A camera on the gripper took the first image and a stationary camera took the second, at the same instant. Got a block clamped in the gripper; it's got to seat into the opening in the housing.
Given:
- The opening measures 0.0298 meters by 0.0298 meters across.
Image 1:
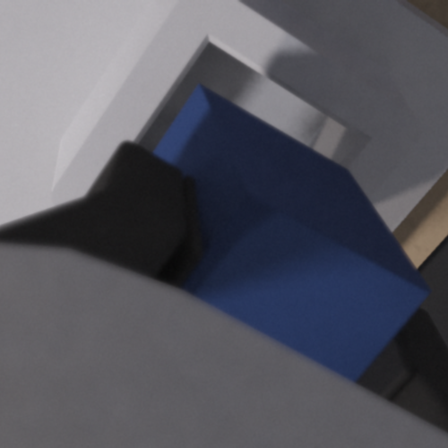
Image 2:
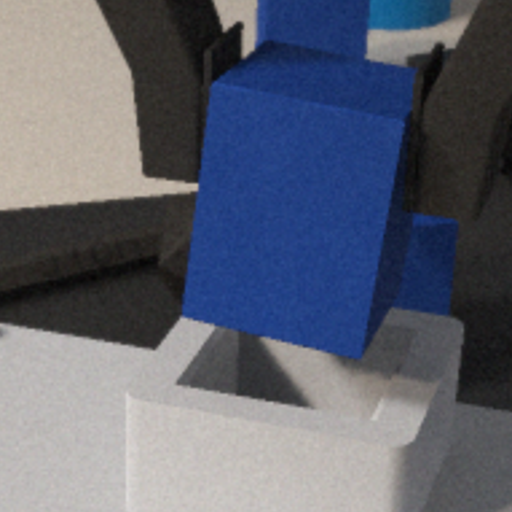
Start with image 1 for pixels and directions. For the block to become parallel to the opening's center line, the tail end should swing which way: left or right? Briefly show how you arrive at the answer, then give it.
Leading end at (223, 200)
30 mm back along its center line: (264, 302)
If it were straight, that would be at (239, 305)
The difference has a component of 24.9 px right
At about 7.77 px/mm, that's 24.9 / 7.77 = 3.2 mm
Its tail end leans asin(3.2 / 30) = 6° that way, so its leading end points left
Final answer: Left

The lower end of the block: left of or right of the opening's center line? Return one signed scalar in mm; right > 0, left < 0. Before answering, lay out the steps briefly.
Leading end at (223, 200), opening at (233, 165)
Gap along the axis ≈ 9.8 mm
Pushed straight in, it lands at (219, 173)
Its miss has a component of 15.0 px left
Scale that way ≈ 6.14 px/mm
Offset = 15.0 / 6.14 = 2.4 mm
Final answer: -2.4

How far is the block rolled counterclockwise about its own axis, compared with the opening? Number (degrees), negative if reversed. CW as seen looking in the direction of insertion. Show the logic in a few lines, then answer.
Across its leading end, its midline runs from (174, 268) to (275, 126)
Matched to the opening, that would run from (174, 268) to (276, 127)
So it's rolled about 0°
Final answer: 0

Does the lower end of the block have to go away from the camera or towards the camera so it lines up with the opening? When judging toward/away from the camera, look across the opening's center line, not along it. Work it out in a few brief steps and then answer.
Image 1: leading end at (223, 200), opening at (233, 165)
Image 2: leading end at (293, 306), opening at (300, 356)
Let g be the gap along the axis, d the offset away from image 1's camera, and s the offset to the right in image 1
s ≈ -2.4 mm
In image 1 it looks 5.0 mm out along the axis: 0.43 g + 0.9 d + 0.02 s = 5.0
In image 2 it looks 7.7 mm out along the axis: 0.89 g - 0.4 d + 0.23 s = 7.7
Solving: g = 9.7 mm, d = 1.0 mm
Final answer: Towards
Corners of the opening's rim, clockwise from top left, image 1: (209, 43), (362, 140), (253, 273), (107, 190)
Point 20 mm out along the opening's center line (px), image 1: (243, 223)
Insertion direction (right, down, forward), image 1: [0.00, -0.49, 0.87]
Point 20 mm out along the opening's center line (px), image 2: (307, 241)
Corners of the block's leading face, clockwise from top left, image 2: (233, 257), (398, 295), (360, 361), (181, 318)
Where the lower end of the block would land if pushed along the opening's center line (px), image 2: (290, 361)

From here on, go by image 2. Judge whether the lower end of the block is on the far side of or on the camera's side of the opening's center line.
Camera's side
